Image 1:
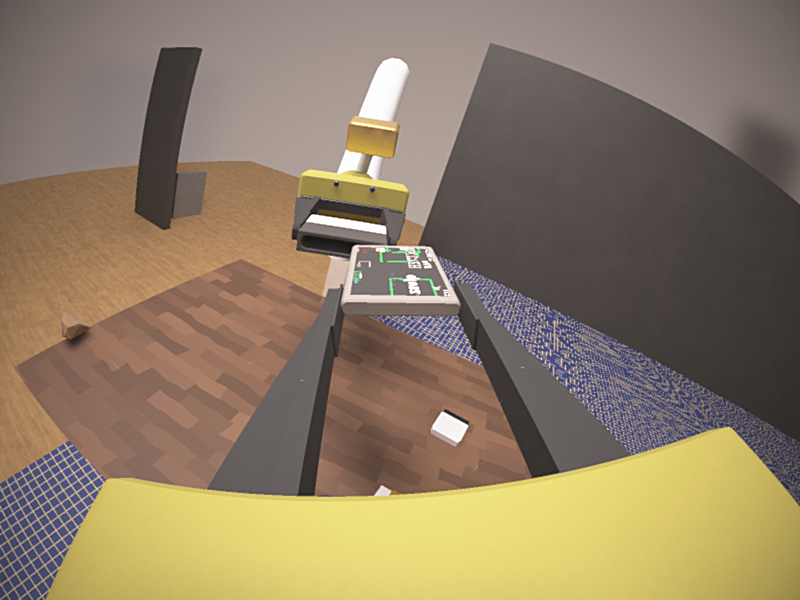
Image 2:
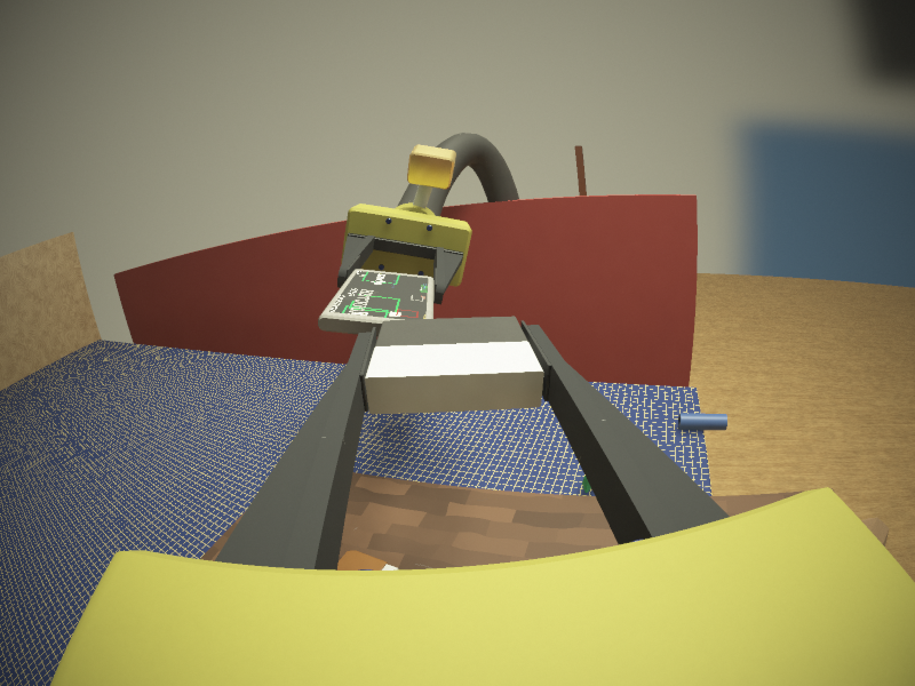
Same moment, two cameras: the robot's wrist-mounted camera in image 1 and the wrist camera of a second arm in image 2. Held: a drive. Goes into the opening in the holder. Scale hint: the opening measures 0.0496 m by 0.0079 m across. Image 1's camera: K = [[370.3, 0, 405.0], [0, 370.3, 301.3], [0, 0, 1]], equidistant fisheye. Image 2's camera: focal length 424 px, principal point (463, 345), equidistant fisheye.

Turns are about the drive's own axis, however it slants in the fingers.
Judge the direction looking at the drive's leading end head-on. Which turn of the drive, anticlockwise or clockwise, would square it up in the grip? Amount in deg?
4 degrees clockwise
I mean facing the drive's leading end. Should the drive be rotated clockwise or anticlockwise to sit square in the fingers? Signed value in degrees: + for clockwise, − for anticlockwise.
4
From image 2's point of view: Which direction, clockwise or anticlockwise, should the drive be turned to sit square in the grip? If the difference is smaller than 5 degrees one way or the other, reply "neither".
neither
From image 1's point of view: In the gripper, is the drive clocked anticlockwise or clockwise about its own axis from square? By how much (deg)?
4 degrees clockwise
